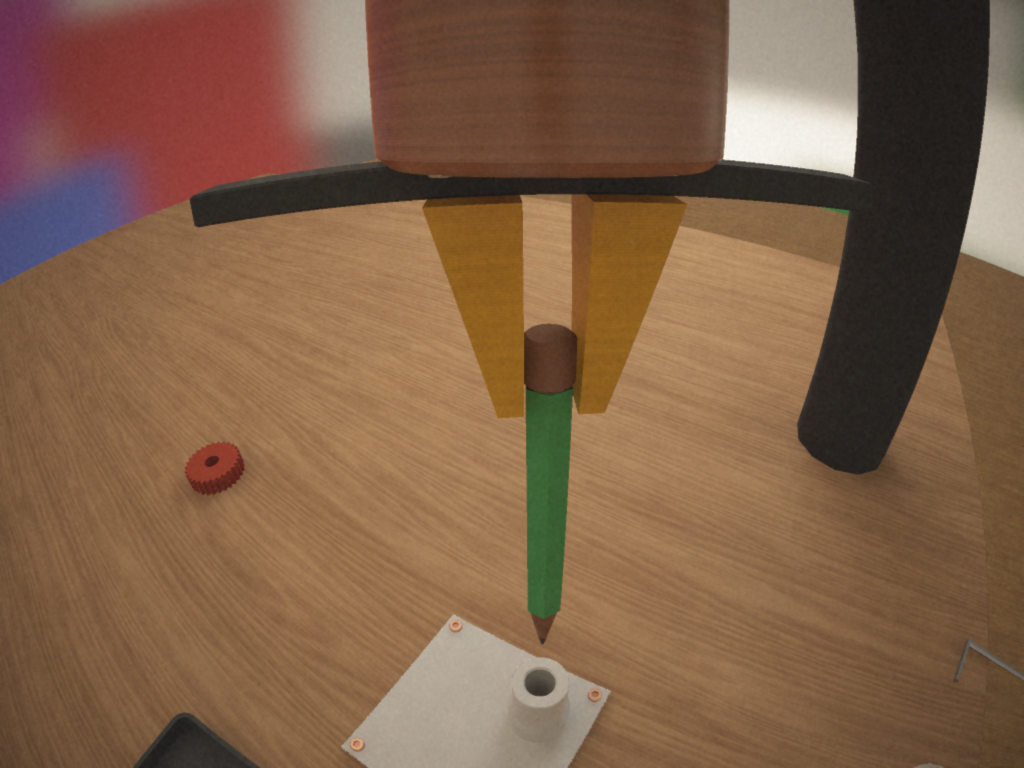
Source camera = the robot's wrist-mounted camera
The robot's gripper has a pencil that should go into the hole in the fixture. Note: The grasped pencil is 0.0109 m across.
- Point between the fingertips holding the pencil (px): [548, 403]
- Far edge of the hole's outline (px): [540, 668]
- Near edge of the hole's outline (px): [539, 695]
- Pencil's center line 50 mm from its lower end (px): [545, 542]
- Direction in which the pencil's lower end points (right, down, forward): [0.02, 0.86, 0.51]
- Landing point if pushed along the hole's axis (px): [540, 681]

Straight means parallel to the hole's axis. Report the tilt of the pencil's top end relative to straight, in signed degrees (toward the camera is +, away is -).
-3°

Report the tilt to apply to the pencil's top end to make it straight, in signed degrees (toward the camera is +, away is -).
+3°

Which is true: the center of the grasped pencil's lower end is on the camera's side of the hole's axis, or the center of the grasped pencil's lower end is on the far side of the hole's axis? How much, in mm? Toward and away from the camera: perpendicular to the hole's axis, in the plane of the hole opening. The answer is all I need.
Far side, 0.2 mm

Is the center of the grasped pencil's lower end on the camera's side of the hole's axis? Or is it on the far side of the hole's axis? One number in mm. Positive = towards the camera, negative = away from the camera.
-0.2

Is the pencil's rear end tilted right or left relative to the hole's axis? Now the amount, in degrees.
Left, 1 deg

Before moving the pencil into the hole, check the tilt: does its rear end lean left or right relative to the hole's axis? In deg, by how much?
Left, 1 deg
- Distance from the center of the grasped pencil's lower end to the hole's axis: 0.2 mm
